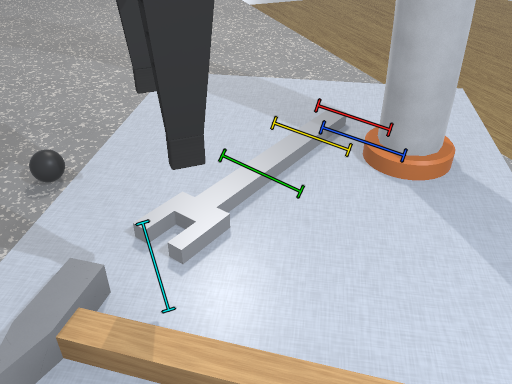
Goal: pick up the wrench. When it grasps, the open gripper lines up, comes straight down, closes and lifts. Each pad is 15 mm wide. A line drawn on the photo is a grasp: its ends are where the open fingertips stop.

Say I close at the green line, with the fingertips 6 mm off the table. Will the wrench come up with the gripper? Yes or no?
Yes

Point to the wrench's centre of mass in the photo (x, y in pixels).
(259, 171)
